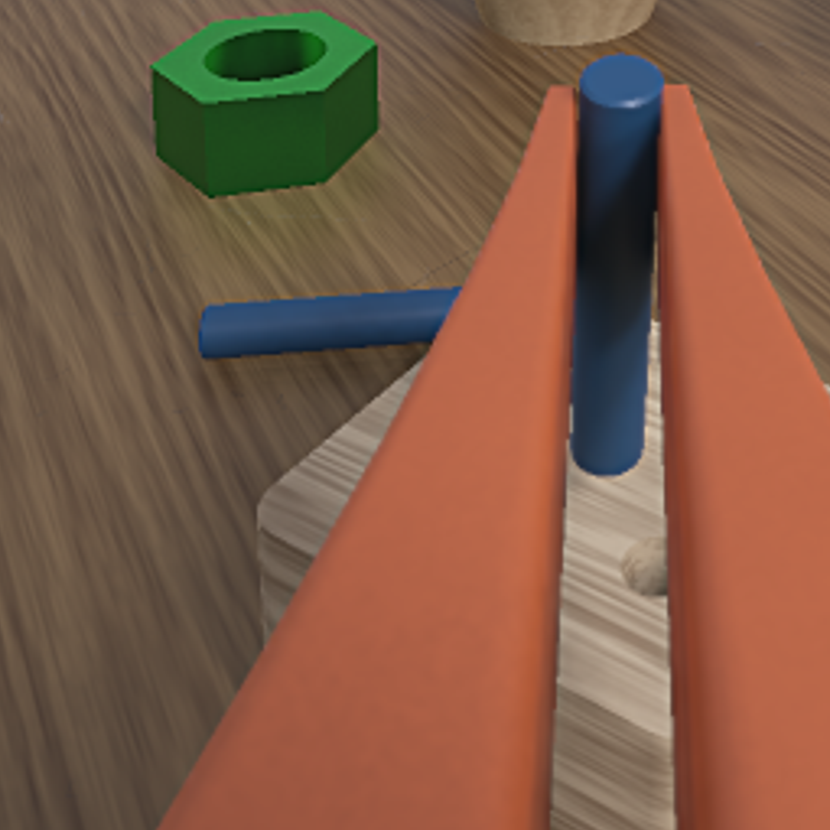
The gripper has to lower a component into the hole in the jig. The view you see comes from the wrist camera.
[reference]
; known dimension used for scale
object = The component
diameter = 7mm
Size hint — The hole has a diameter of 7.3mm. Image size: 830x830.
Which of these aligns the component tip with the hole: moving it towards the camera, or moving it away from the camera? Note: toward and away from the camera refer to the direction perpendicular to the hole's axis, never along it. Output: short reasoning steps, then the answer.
Leading end at (607, 447), hole at (659, 566)
Gap along the axis ≈ 9.5 mm
Pushed straight in, it lands at (606, 534)
Its miss has a component of 33.8 px away from the camera
Scale that way ≈ 8.28 px/mm
Offset = 33.8 / 8.28 = 4.1 mm
Answer: towards
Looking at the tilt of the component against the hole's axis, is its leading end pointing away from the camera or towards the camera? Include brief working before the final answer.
Leading end at (607, 447)
30 mm back along its center line: (617, 196)
If it were straight, that would be at (608, 156)
The difference has a component of 33.9 px towards the camera
At about 6.0 px/mm, that's 33.9 / 6.0 = 5.6 mm
Its rear end leans asin(5.6 / 30) = 11° that way, so its leading end points away from the camera
Answer: away
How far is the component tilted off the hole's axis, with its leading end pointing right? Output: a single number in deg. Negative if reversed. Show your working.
Leading end at (607, 447)
30 mm back along its center line: (617, 196)
If it were straight, that would be at (608, 156)
The difference has a component of 9.5 px right
At about 11.41 px/mm, that's 9.5 / 11.41 = 0.8 mm
Its rear end leans asin(0.8 / 30) = 2° that way, so its leading end points left
Answer: -2
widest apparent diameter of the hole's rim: 78 px
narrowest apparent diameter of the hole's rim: 61 px
